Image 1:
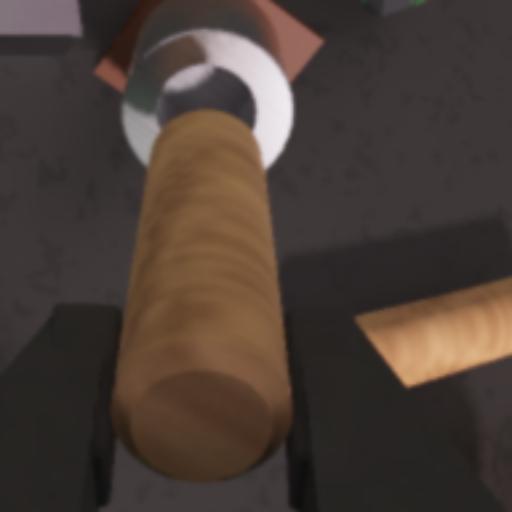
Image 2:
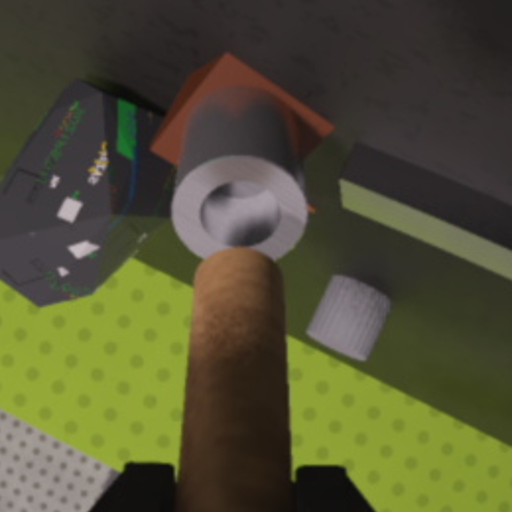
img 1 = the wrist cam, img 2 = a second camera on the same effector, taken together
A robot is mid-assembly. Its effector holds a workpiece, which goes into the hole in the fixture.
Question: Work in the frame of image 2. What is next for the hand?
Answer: It's lined up and straight, so slide it straight in.
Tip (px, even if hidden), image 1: (206, 158)
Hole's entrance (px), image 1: (207, 113)
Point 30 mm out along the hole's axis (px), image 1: (205, 182)
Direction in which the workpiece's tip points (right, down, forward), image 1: [0.03, -0.32, 0.95]
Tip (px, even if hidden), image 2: (239, 276)
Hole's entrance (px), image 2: (240, 215)
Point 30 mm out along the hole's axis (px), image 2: (238, 307)
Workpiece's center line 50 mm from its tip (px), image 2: (234, 491)
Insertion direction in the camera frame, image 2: [0.03, -0.67, 0.74]
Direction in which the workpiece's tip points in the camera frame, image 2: [0.03, -0.67, 0.74]
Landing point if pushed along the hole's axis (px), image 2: (240, 215)
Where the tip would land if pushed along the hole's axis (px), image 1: (207, 113)
